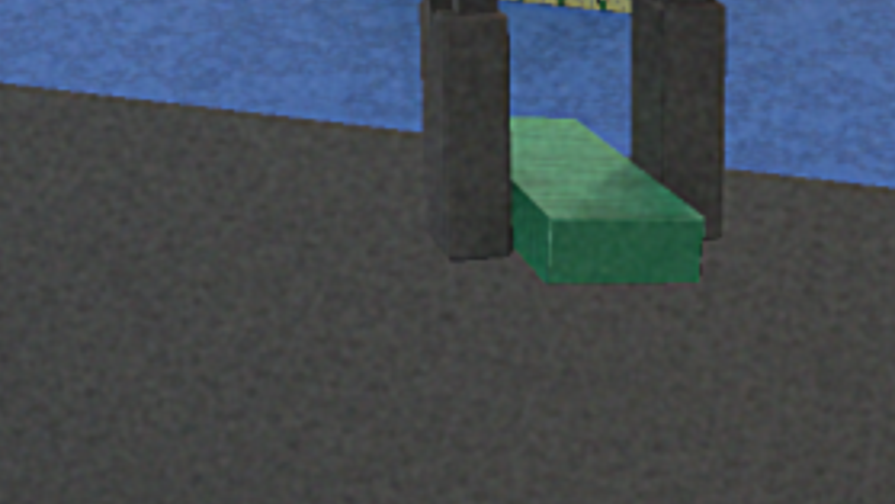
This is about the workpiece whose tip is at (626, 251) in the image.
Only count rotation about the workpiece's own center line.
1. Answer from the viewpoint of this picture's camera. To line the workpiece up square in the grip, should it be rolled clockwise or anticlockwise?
anticlockwise
